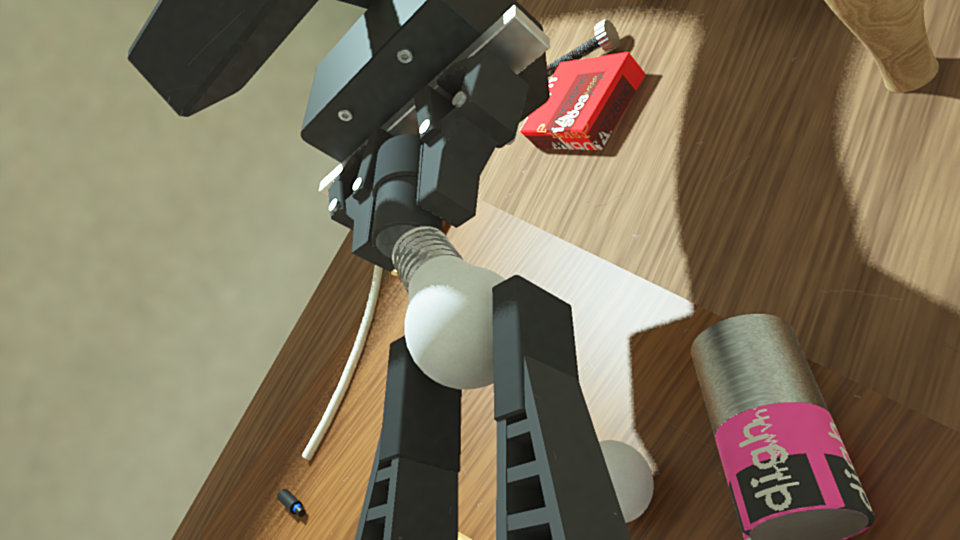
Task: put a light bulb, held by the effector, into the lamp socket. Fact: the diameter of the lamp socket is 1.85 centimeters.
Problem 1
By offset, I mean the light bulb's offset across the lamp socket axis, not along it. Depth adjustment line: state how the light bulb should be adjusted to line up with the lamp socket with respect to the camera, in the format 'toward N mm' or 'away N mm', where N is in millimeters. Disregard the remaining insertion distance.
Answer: away 14 mm
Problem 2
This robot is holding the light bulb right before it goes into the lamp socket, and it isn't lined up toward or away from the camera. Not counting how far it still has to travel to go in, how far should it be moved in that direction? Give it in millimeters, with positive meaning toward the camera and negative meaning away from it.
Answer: -14 mm
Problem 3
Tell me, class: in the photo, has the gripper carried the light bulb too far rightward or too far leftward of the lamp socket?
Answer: It has carried it too far rightward.
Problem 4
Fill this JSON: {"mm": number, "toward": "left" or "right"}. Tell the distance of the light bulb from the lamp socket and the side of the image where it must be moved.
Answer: {"mm": 4, "toward": "left"}
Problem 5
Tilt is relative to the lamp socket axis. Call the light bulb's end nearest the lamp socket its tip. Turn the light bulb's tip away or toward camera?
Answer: toward
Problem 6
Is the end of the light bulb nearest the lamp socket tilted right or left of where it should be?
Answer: left
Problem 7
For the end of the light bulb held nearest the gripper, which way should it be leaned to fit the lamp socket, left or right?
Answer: left
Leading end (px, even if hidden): (420, 252)
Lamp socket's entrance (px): (406, 244)
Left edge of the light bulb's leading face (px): (393, 254)
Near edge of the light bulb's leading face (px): (418, 227)
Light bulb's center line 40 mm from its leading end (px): (474, 339)
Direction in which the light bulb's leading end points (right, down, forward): [-0.38, -0.51, 0.77]
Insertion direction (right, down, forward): [0.00, -0.82, 0.57]
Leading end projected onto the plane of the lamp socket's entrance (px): (423, 216)
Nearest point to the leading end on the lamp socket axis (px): (403, 278)
